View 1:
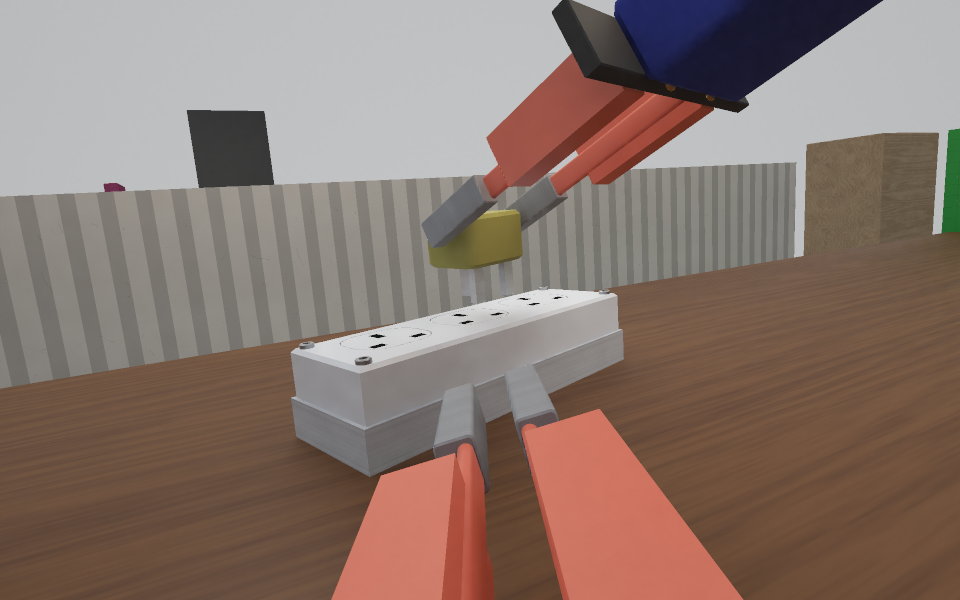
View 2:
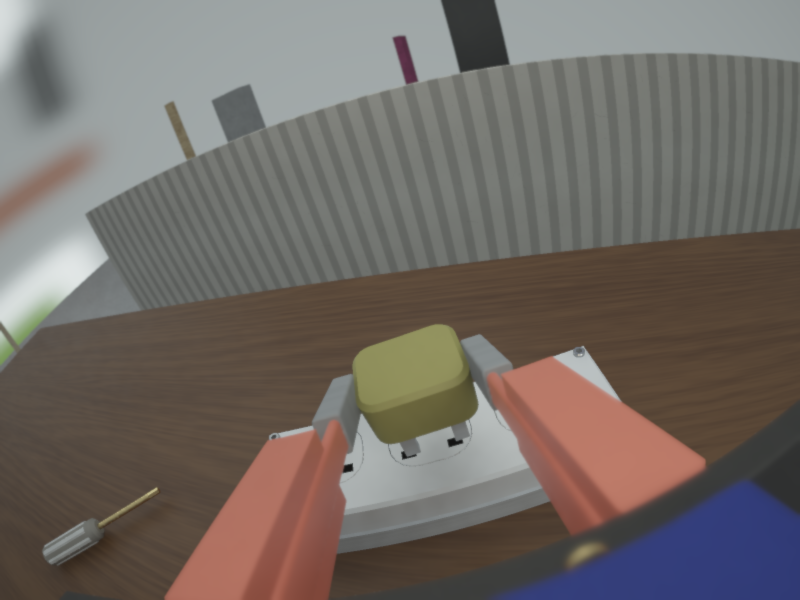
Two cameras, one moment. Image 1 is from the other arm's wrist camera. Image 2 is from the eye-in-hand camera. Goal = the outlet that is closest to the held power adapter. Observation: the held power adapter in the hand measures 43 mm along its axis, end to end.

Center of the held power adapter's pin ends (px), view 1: x=480, y=297
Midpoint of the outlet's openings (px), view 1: x=469, y=316
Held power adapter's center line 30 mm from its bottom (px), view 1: x=475, y=239
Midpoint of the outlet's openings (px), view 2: x=428, y=432
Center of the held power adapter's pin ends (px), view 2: x=433, y=427
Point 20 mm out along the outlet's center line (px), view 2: x=418, y=406
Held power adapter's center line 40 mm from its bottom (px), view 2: x=408, y=368
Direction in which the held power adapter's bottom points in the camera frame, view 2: [0.29, 0.77, 0.56]
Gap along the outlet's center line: 10.1 mm
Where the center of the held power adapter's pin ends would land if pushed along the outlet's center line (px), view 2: x=437, y=439
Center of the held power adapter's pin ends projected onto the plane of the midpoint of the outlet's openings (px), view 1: x=481, y=316
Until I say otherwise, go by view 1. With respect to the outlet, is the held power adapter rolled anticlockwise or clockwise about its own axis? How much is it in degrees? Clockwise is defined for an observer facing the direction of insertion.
Anticlockwise, 2°
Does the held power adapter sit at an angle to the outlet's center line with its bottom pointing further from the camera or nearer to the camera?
Further
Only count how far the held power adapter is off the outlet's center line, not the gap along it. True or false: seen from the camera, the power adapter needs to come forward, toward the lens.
False
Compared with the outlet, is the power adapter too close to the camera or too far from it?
Too close
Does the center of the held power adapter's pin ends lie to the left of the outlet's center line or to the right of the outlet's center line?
Right
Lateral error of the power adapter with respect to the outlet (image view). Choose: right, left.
Right
